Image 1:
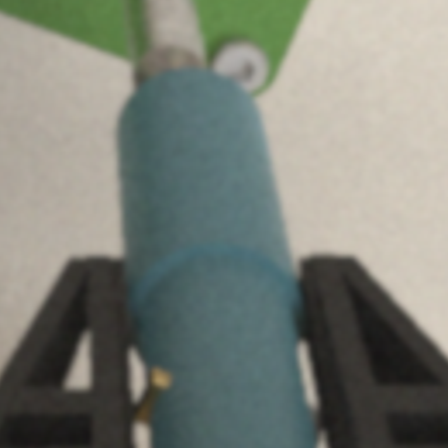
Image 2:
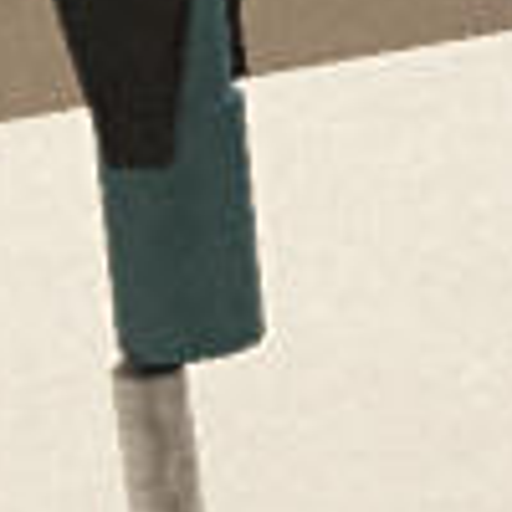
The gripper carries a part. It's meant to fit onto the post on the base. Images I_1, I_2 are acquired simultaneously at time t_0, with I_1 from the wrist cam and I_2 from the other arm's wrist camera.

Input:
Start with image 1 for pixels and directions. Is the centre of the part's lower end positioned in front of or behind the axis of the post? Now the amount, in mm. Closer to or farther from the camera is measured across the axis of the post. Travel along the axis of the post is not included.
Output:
3.9 mm behind
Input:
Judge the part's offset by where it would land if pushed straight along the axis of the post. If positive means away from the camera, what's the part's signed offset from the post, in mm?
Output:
+3.9 mm
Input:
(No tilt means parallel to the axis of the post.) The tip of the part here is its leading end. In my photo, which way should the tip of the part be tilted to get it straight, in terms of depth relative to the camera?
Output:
Away from the camera
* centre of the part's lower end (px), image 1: (190, 133)
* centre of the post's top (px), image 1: (171, 90)
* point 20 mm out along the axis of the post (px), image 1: (196, 249)
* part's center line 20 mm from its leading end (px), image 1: (213, 308)
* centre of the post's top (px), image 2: (145, 353)
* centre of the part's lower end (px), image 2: (191, 341)
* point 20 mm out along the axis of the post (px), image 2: (114, 127)
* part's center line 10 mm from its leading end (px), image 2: (179, 229)
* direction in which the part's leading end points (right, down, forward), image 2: [0.13, 0.96, 0.26]
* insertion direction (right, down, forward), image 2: [0.16, 0.96, 0.24]
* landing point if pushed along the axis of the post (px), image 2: (191, 345)
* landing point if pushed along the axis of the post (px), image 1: (189, 130)
